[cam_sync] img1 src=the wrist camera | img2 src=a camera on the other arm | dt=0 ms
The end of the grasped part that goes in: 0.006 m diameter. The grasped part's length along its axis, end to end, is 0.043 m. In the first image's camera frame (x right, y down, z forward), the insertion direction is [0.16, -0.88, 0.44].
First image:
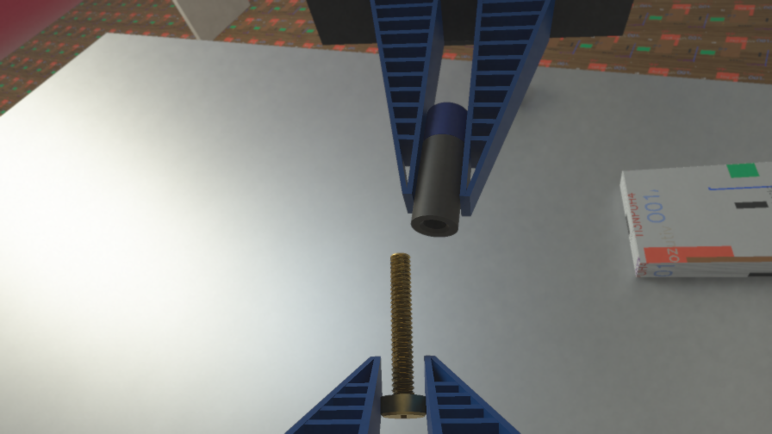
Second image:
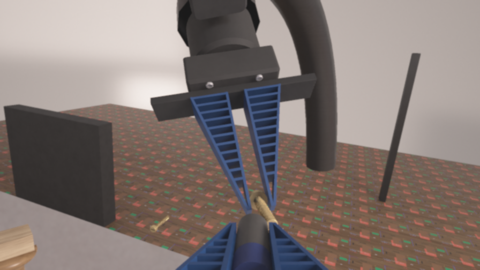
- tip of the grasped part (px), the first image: (400, 256)
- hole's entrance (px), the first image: (434, 226)
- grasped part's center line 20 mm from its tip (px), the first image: (401, 325)
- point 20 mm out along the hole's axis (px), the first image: (426, 293)
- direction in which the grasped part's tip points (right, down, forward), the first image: [0.00, -0.89, 0.47]
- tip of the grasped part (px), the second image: (272, 225)
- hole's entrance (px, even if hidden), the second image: (252, 228)
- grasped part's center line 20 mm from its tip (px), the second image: (264, 211)
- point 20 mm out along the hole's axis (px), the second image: (253, 211)
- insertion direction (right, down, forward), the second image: [-0.05, 0.11, -0.99]
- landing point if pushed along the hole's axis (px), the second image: (273, 233)
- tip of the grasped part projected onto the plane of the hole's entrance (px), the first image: (404, 229)
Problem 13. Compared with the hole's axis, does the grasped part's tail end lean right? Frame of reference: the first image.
yes
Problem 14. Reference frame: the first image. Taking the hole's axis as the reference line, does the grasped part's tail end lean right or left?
right
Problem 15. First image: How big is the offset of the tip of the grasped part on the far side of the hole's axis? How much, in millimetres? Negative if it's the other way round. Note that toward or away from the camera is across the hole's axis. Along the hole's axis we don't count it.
+4.1
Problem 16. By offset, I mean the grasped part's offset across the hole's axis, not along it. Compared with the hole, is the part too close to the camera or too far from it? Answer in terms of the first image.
Too far
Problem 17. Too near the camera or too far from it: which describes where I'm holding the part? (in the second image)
Too far from it.
